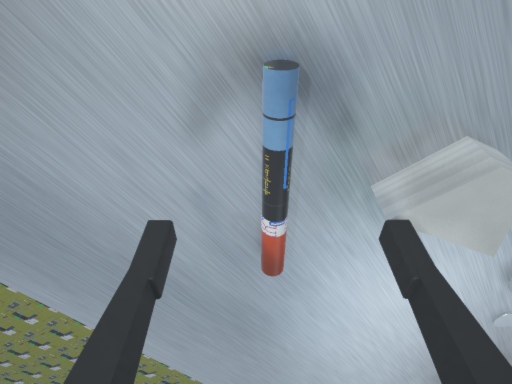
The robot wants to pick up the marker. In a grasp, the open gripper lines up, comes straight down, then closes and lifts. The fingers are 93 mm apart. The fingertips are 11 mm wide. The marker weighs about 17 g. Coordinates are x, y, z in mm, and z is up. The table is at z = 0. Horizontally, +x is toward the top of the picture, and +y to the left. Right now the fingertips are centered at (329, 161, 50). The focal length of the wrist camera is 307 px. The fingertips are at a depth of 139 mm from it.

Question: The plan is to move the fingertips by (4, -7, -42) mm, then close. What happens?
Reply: It's held firmly, and lifts cleanly.

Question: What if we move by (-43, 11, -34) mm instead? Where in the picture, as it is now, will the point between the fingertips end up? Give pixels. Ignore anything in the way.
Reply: (255, 239)

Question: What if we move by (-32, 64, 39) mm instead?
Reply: (126, 351)

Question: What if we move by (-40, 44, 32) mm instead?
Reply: (180, 342)

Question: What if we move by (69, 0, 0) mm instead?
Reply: (288, 75)

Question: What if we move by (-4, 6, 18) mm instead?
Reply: (265, 268)

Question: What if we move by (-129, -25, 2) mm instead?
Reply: (305, 360)

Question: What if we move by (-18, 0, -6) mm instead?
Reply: (275, 246)

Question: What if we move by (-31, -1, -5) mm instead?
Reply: (276, 264)
